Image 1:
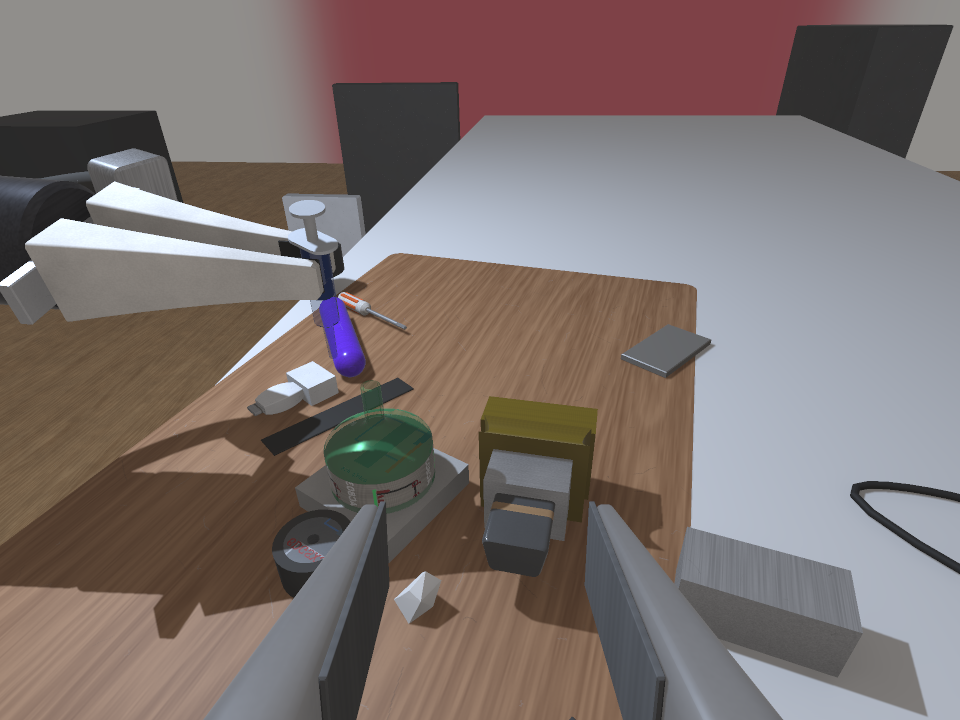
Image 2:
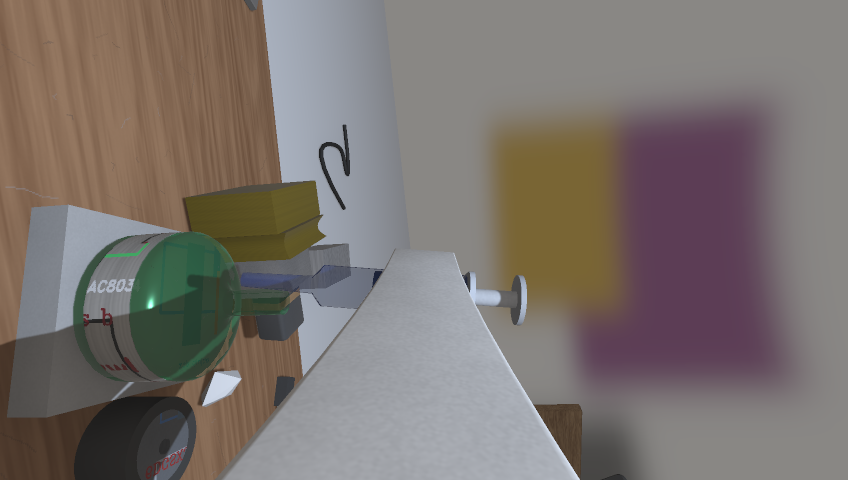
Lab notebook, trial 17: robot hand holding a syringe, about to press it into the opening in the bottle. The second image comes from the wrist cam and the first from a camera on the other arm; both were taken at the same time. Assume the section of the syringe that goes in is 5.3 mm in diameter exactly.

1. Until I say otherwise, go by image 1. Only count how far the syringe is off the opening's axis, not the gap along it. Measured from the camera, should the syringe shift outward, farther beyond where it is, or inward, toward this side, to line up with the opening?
Inward
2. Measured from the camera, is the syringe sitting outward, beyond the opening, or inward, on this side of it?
Outward
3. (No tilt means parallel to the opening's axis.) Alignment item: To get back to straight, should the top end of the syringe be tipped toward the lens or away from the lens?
The top end should be tipped 10° away from the lens.
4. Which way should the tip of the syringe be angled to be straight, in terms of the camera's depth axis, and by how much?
Toward the camera, 10°
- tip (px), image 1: [333, 356]
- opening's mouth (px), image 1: [370, 385]
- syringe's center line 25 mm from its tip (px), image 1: [326, 317]
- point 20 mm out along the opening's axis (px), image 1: [364, 349]
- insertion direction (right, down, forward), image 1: [0.02, 0.85, 0.52]
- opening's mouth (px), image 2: [284, 301]
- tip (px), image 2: [243, 279]
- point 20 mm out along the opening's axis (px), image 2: [336, 299]
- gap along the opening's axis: 3 mm
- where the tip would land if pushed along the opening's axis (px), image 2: [234, 279]
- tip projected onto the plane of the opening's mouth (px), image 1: [334, 360]
